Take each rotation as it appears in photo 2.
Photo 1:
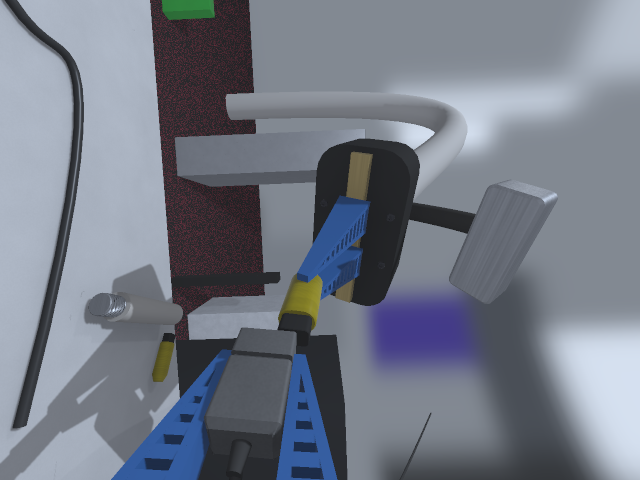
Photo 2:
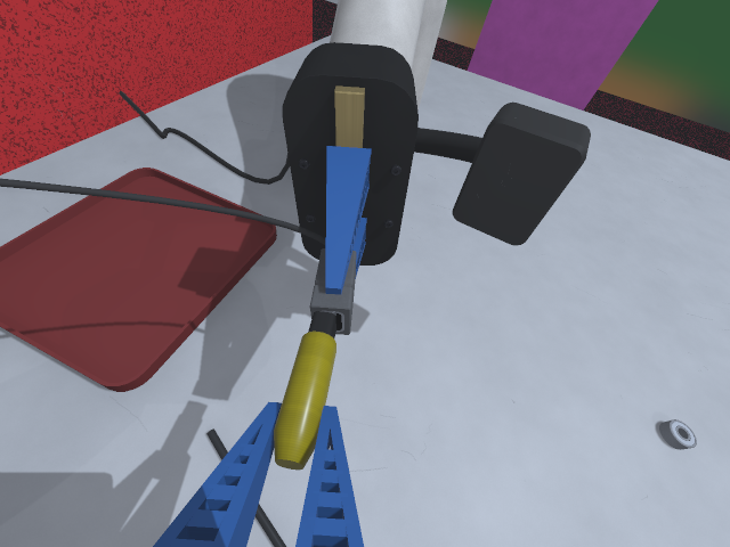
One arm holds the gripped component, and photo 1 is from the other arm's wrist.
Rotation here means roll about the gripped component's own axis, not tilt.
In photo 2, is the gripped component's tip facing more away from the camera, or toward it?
away
